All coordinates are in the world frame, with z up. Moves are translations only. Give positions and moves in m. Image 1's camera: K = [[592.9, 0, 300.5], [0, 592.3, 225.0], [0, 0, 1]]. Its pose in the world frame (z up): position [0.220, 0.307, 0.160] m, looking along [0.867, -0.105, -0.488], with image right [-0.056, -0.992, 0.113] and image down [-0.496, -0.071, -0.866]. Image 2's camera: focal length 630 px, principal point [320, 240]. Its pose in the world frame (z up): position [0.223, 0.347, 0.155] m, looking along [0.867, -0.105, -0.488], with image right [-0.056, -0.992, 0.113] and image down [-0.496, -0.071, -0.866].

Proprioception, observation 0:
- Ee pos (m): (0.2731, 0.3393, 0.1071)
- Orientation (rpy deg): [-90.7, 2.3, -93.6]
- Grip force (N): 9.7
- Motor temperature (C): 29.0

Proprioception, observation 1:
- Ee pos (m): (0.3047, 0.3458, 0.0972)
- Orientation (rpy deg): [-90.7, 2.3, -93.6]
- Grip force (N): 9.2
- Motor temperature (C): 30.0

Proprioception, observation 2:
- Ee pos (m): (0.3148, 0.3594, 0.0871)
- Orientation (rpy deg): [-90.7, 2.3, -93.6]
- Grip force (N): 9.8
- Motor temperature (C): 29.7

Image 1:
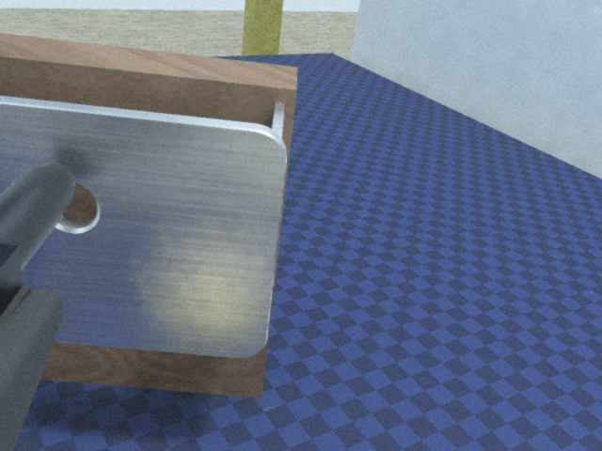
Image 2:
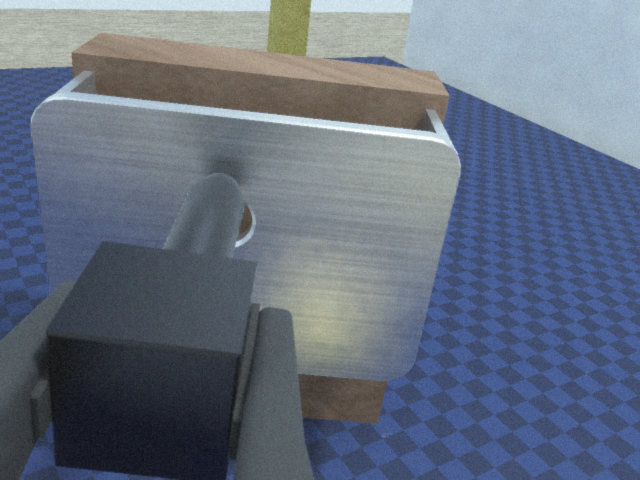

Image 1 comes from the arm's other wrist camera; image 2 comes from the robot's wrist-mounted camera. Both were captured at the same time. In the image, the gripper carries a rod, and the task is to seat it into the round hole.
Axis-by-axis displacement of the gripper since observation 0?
(0.0417, 0.0201, -0.0200)

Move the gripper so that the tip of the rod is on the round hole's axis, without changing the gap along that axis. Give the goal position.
(0.3148, 0.3587, 0.0755)

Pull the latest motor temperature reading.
29.7 C
